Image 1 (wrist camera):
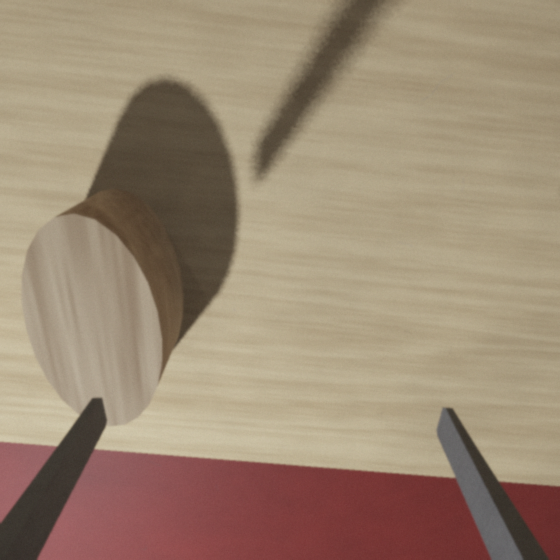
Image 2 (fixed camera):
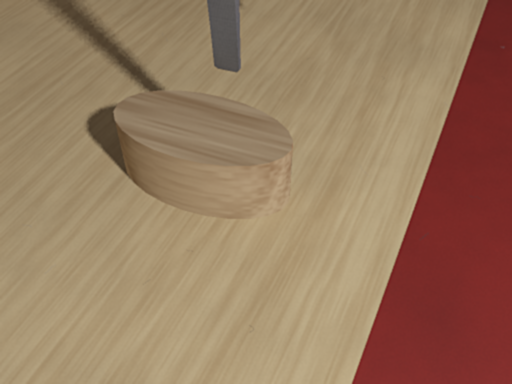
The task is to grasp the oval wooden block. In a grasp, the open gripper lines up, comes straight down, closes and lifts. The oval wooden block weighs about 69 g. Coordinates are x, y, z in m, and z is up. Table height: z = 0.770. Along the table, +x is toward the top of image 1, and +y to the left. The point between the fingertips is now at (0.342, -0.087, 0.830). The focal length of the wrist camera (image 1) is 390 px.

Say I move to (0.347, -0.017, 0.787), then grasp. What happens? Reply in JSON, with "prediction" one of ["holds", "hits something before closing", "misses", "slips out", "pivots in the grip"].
{"prediction": "holds"}

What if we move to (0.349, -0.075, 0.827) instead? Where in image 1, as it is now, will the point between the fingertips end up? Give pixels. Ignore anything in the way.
(235, 389)

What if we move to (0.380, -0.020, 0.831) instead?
(22, 309)

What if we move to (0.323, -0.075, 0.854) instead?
(228, 529)

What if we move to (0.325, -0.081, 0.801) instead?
(258, 391)

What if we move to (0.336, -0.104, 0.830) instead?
(325, 426)

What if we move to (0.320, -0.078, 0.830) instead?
(247, 460)
